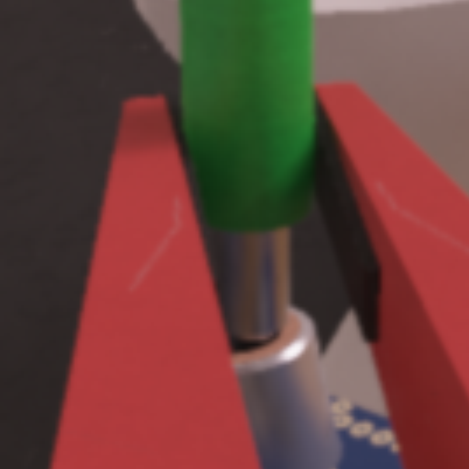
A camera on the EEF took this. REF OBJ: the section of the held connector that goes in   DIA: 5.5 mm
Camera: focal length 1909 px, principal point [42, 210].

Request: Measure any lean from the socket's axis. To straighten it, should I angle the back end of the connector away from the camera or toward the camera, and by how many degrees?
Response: Away from the camera, 5 degrees
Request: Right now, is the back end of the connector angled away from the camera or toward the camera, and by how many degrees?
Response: Toward the camera, 5 degrees
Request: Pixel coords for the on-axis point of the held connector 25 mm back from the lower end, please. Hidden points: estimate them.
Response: [246, 28]
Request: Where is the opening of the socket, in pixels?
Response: [246, 335]
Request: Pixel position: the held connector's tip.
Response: [253, 326]
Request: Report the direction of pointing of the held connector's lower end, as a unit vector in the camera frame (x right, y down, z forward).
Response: [0.07, 0.87, 0.48]
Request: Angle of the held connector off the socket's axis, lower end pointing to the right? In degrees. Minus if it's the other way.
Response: -10
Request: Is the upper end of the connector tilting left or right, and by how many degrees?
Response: Right, 10 degrees
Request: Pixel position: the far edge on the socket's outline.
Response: [242, 318]
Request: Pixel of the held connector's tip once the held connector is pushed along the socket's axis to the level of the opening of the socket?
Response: [261, 356]
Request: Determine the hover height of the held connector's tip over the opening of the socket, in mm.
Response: 2.7 mm
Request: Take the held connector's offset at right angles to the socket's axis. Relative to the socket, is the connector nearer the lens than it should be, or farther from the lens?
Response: Nearer
